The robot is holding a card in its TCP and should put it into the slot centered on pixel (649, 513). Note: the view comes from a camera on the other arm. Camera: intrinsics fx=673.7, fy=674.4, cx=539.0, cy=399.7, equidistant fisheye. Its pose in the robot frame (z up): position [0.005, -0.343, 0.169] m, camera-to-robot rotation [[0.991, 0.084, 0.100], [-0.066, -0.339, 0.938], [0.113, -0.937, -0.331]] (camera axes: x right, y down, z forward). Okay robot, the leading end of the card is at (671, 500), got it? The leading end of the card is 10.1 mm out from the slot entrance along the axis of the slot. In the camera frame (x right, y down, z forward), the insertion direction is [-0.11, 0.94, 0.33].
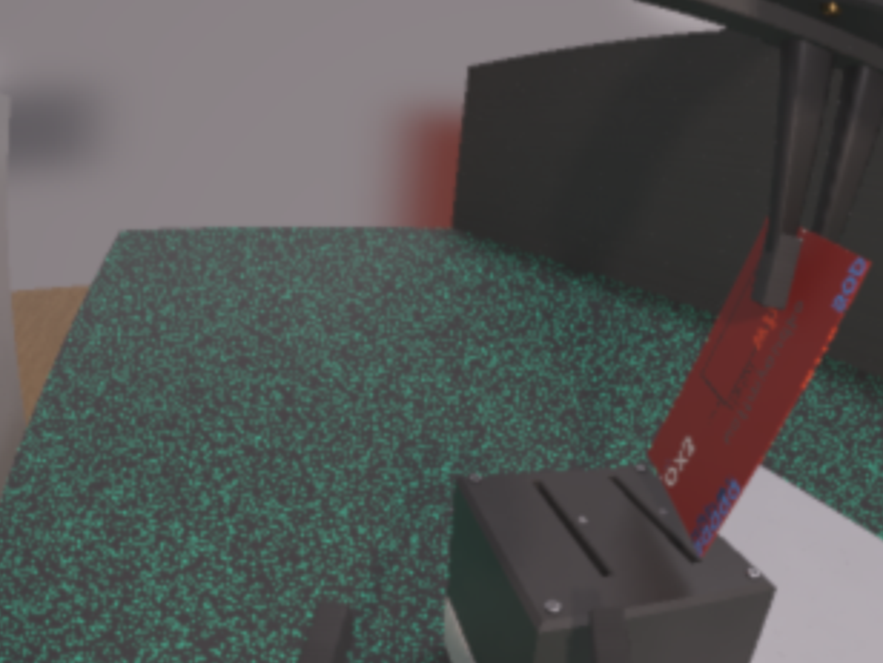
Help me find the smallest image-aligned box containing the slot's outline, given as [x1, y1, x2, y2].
[607, 474, 700, 562]

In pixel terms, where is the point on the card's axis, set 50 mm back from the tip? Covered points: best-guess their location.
(754, 352)

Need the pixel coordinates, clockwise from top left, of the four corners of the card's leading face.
(648, 455), (650, 456), (700, 554), (697, 553)

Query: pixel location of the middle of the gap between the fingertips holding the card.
(785, 308)

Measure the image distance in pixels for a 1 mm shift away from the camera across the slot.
1.5

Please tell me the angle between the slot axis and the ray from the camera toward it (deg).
63 deg

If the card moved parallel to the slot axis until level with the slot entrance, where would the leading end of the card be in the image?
(665, 529)

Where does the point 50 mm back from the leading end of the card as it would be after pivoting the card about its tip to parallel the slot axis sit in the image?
(704, 335)

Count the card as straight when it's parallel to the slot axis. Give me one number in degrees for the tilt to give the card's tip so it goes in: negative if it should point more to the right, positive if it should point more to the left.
-17°

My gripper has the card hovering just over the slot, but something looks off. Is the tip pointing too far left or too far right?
Too far left.

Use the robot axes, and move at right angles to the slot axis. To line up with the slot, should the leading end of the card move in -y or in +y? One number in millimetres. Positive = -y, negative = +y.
-9.4

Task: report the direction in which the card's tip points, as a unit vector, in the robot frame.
[-0.27, 0.08, -0.96]

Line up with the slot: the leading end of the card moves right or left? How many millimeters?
Left, 5.8 mm

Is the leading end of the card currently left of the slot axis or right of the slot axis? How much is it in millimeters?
Right, 5.8 mm

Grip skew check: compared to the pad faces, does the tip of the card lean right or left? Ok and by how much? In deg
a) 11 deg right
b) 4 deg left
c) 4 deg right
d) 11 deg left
d

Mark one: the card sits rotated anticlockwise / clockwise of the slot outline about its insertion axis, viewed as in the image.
clockwise

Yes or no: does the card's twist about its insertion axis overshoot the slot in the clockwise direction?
Yes

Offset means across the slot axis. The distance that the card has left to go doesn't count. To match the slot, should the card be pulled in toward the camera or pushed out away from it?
Pushed out

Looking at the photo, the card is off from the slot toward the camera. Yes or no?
Yes
